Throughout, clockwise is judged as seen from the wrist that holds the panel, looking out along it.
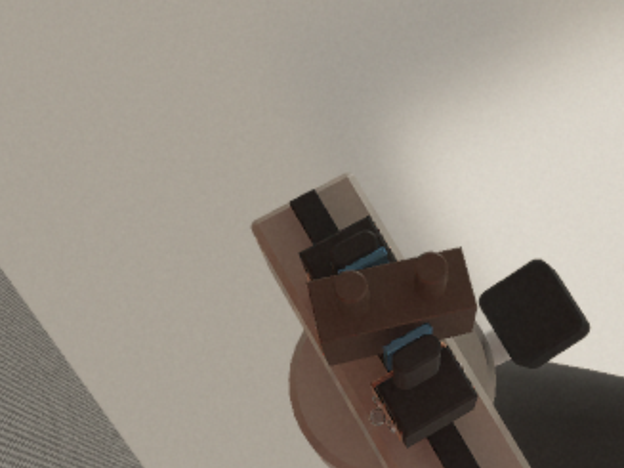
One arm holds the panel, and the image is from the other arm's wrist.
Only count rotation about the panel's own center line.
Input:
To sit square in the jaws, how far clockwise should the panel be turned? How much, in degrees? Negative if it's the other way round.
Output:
16
